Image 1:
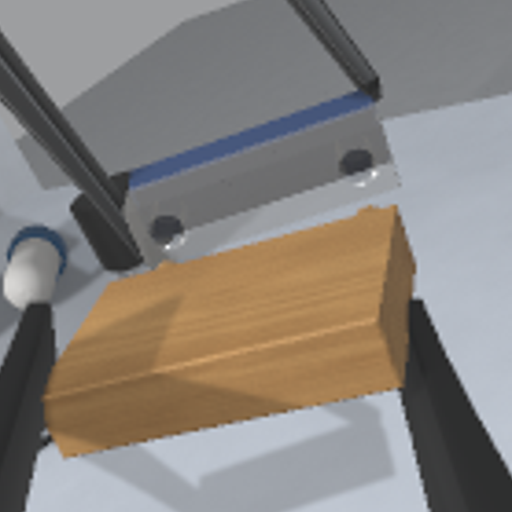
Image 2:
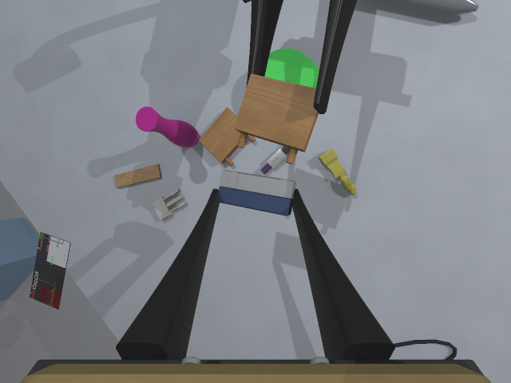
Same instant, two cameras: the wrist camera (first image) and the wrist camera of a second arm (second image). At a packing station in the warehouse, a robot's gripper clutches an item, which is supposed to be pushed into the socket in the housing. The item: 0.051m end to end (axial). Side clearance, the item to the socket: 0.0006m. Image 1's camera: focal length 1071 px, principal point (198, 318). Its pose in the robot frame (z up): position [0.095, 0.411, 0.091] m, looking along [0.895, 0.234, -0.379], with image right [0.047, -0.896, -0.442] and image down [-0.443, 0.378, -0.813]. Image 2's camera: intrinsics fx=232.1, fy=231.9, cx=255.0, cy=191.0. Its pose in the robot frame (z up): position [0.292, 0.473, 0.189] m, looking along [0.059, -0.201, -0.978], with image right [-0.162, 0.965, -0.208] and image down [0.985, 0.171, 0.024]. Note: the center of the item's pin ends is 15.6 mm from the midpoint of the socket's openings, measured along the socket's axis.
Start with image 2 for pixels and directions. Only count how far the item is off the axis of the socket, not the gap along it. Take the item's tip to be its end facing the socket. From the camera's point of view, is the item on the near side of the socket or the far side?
The far side.

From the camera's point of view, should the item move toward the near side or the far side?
Toward the near side.

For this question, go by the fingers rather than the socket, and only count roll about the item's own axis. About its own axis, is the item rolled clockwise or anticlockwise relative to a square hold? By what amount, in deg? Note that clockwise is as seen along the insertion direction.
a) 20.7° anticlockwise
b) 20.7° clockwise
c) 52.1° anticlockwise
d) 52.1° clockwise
a

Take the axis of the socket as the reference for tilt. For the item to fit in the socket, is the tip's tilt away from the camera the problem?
Yes

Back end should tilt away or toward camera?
away
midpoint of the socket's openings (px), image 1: (260, 200)
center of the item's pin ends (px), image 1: (267, 246)
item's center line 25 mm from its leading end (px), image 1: (242, 309)
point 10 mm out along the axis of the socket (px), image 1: (262, 221)
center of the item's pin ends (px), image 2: (263, 155)
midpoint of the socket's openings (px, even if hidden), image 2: (259, 175)
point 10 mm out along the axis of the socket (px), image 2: (261, 162)
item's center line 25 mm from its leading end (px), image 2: (275, 121)
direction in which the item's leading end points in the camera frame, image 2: [-0.32, 0.94, 0.13]
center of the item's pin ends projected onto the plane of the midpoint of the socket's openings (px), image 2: (260, 176)
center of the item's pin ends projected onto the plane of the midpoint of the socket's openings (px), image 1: (264, 212)

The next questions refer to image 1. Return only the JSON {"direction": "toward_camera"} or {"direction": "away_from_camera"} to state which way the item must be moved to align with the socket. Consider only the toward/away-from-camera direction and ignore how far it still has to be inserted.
{"direction": "toward_camera"}

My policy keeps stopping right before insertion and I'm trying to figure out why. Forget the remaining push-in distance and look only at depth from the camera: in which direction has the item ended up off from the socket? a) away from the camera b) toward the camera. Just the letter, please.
a

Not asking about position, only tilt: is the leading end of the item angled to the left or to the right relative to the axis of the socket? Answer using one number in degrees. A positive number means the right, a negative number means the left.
11.4
